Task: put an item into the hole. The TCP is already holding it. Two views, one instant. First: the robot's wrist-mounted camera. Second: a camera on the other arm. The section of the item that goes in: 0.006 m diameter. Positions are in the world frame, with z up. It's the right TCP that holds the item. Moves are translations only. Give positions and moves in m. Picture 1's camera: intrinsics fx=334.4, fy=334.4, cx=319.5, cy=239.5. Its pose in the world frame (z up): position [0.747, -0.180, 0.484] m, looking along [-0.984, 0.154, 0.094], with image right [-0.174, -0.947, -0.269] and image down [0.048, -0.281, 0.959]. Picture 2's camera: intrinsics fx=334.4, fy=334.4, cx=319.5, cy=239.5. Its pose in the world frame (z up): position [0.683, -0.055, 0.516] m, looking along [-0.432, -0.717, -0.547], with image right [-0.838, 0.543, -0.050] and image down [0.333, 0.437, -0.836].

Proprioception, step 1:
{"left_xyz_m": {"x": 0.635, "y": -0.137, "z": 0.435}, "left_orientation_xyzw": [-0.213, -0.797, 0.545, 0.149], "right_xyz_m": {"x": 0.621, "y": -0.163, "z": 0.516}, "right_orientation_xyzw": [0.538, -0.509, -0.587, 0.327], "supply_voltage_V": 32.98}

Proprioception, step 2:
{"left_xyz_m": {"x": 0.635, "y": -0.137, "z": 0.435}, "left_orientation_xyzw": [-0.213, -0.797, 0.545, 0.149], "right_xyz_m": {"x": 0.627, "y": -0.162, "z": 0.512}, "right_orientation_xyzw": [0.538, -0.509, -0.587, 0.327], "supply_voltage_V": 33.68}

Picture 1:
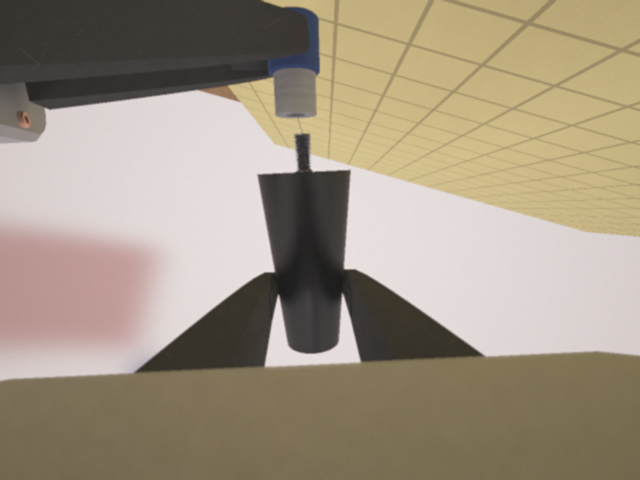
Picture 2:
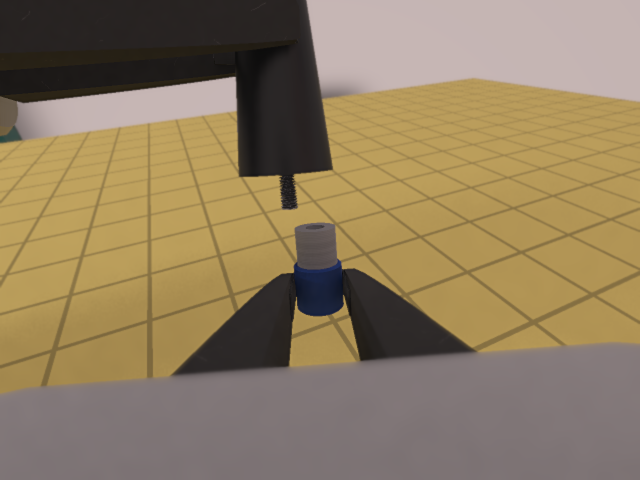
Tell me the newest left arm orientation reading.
[-0.213, -0.797, 0.545, 0.149]
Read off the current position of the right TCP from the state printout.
{"x": 0.627, "y": -0.162, "z": 0.512}
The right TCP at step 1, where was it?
{"x": 0.621, "y": -0.163, "z": 0.516}
